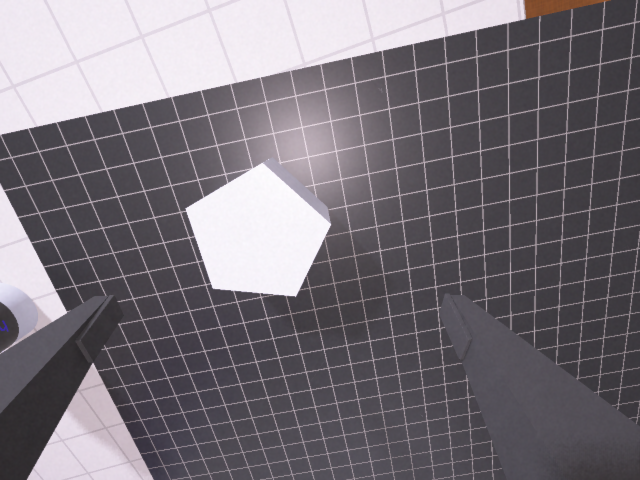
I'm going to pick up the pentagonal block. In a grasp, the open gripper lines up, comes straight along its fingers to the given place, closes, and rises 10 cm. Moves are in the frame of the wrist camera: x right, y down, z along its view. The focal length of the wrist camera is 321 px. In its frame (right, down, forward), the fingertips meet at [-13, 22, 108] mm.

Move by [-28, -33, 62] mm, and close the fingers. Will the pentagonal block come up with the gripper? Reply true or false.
true

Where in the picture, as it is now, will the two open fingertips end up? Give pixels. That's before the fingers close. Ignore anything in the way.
[140, 219] and [345, 219]

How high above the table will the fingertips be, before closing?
27 mm
